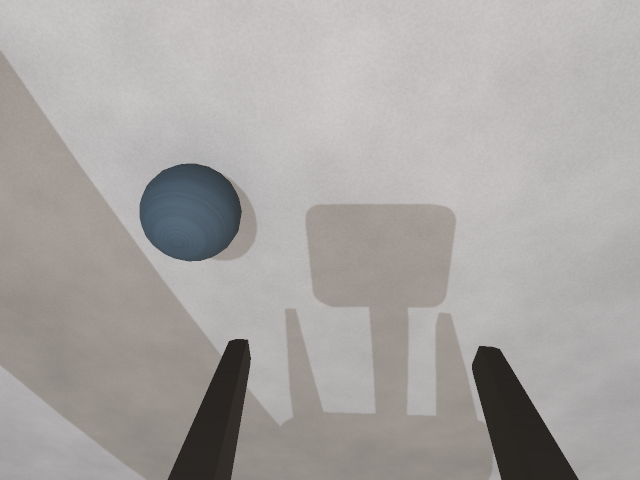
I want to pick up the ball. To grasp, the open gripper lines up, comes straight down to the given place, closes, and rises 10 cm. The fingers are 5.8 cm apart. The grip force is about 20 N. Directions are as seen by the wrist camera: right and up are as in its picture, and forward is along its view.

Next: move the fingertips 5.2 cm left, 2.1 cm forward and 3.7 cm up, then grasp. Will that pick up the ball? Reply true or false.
true

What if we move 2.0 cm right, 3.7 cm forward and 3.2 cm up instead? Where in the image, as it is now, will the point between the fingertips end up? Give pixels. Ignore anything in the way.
[408, 229]

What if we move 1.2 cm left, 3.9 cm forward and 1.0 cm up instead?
[317, 293]
